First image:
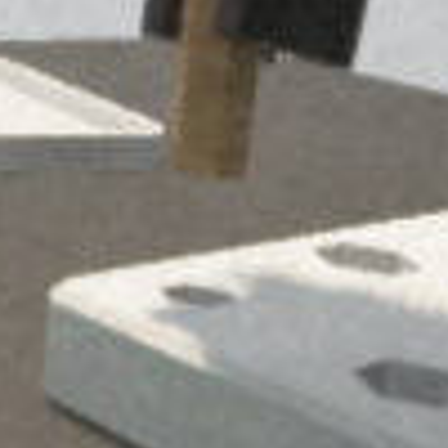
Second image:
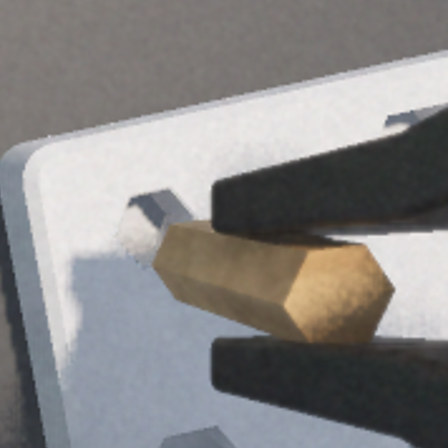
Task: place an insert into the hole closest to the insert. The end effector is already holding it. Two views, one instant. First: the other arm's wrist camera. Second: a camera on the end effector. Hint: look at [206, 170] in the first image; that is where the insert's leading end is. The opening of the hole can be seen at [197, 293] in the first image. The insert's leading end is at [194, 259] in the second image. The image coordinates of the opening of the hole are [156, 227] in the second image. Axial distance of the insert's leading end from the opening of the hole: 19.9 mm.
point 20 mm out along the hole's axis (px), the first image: [212, 165]
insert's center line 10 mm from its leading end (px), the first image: [213, 102]
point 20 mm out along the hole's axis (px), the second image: [216, 240]
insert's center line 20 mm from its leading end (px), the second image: [270, 279]
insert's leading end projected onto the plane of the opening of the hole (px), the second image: [137, 244]
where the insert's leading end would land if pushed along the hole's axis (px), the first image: [191, 300]
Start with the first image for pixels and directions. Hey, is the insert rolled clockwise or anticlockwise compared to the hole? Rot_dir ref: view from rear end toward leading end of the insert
clockwise
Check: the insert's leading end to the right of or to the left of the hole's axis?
left
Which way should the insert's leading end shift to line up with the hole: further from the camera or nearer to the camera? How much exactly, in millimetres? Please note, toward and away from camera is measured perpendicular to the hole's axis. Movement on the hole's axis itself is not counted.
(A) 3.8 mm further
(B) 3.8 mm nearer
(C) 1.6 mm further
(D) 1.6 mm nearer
A
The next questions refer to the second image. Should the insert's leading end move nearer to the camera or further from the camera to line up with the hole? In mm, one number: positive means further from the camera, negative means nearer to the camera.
2.2
